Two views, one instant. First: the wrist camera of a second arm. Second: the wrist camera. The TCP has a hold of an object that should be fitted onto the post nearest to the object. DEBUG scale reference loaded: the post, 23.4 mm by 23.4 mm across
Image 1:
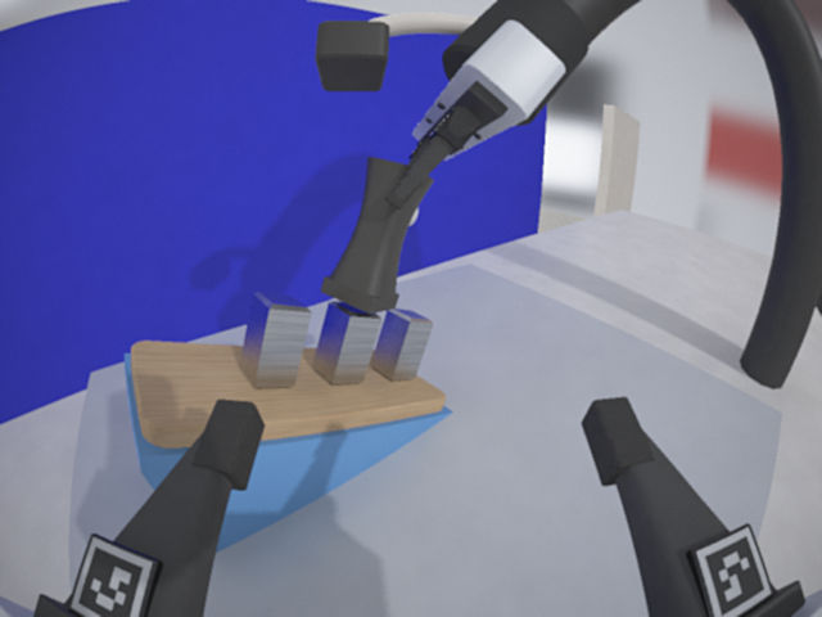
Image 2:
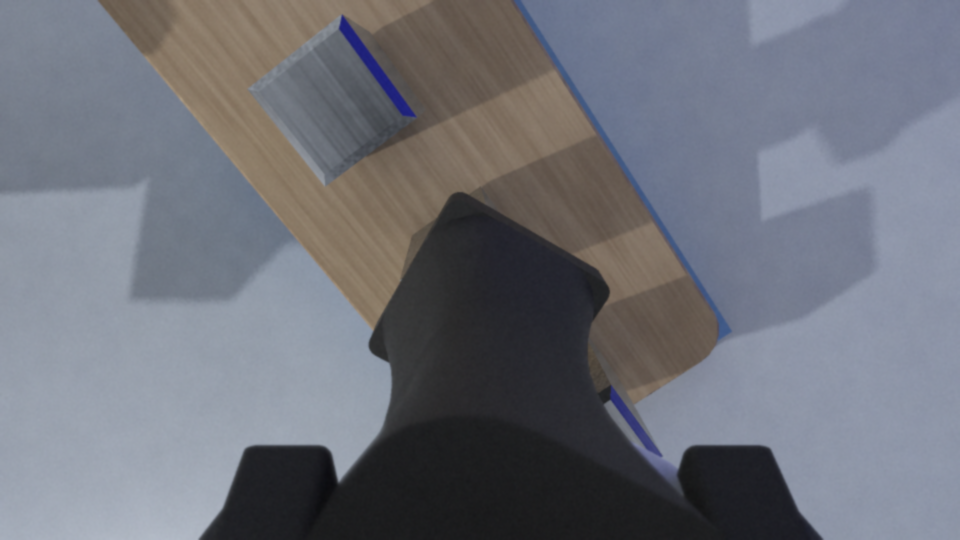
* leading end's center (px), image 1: [358, 300]
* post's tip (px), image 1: [355, 307]
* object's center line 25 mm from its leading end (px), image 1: [371, 259]
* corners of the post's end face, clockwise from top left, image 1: [333, 300], [359, 304], [378, 314], [352, 312]
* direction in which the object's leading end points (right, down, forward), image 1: [-0.31, 0.93, 0.20]
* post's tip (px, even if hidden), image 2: [476, 294]
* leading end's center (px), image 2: [487, 303]
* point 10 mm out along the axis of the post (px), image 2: [478, 310]
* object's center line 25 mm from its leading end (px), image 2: [488, 354]
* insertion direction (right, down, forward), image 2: [-0.04, -0.28, 0.96]
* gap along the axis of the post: 4 mm
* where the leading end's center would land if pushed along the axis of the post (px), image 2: [486, 296]
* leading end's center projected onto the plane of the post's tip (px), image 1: [356, 307]
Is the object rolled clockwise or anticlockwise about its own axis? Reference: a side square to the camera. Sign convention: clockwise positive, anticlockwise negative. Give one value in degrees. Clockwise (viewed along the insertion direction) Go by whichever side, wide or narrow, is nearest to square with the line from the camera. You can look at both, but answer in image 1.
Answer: 25.8
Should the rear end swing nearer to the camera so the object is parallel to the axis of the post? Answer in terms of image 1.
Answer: no
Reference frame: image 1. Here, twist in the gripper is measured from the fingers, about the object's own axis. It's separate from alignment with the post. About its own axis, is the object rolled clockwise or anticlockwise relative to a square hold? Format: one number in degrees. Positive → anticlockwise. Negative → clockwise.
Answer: -30.3
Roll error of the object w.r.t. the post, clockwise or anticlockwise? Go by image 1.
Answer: anticlockwise
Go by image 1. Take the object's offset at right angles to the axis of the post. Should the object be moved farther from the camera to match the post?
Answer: No
